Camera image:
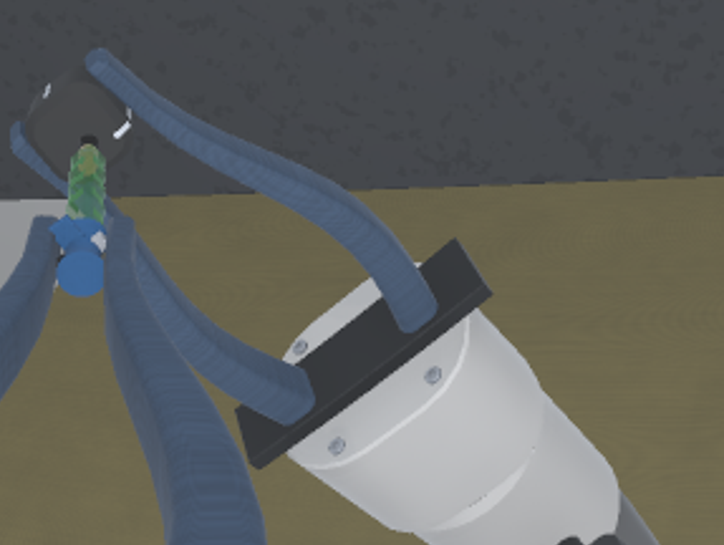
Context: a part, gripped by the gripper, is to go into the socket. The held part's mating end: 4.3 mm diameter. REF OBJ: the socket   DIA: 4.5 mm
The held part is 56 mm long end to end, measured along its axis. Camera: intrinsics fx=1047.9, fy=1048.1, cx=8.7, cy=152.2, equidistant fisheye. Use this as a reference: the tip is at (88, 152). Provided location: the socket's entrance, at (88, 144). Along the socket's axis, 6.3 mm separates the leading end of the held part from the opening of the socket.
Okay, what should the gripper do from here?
It's lined up and straight, so slide it straight in.
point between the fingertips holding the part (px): (84, 237)
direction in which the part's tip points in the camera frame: [0.09, -0.37, 0.93]
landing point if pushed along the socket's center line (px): (89, 143)
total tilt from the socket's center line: 2°
